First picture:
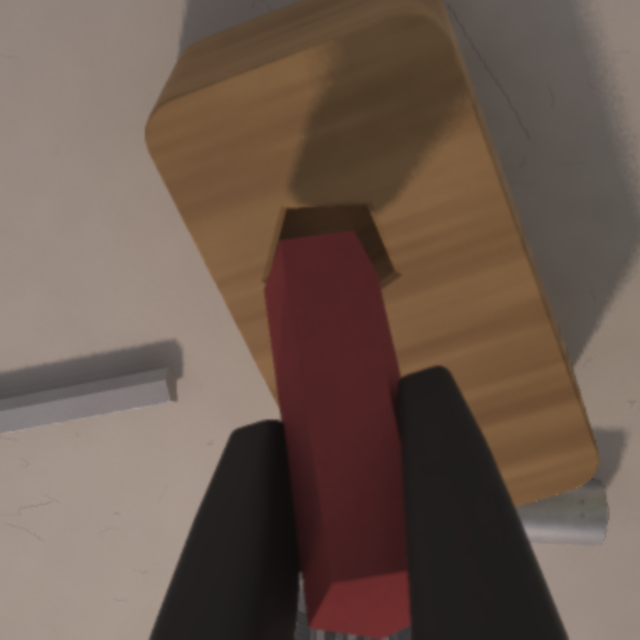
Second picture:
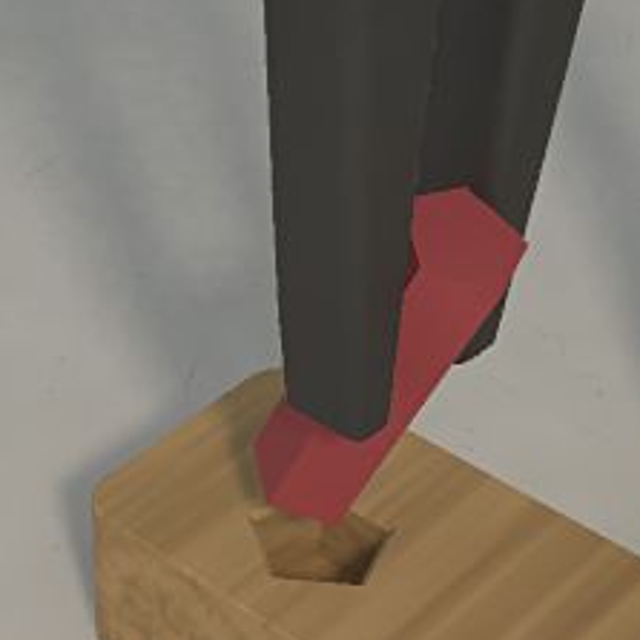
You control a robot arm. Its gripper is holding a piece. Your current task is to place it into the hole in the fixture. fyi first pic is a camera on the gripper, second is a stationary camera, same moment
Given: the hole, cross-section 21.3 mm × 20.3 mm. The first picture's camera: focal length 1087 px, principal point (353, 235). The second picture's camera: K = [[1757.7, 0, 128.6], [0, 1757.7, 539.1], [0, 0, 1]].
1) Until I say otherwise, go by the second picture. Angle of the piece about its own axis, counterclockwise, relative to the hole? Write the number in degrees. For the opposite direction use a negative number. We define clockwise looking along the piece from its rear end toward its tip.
0
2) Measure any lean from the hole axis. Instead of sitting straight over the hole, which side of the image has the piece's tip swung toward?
Left
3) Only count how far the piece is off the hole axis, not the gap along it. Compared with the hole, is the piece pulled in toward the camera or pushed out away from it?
Pushed out
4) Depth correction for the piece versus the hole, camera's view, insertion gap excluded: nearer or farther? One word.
nearer
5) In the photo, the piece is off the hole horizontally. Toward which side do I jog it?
The right side
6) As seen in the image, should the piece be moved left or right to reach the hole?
Right
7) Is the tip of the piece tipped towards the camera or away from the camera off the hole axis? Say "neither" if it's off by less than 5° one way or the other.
away
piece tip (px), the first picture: (319, 269)
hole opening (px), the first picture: (330, 258)
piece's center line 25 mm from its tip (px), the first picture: (343, 399)
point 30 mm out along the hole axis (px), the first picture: (323, 357)
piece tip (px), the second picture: (306, 476)
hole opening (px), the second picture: (320, 536)
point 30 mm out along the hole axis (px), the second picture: (334, 386)
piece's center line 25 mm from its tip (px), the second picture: (370, 379)
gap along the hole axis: 10.4 mm
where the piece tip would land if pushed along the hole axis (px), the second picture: (302, 525)
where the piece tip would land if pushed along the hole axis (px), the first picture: (322, 239)
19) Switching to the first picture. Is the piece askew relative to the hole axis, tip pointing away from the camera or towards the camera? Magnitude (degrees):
19° towards
